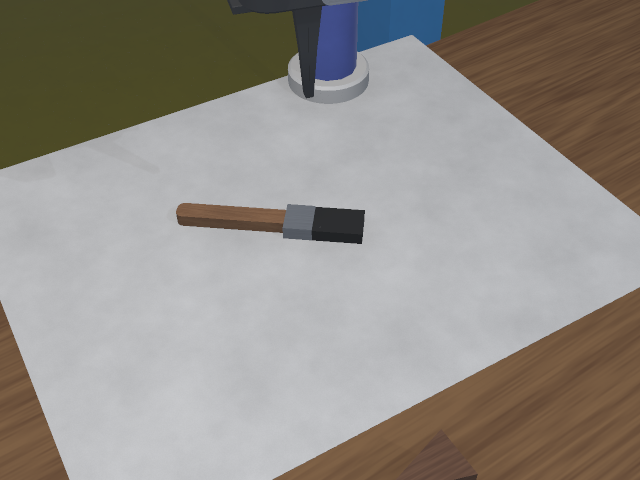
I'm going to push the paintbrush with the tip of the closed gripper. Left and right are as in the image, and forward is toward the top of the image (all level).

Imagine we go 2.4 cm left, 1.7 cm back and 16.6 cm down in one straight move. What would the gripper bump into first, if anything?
The table
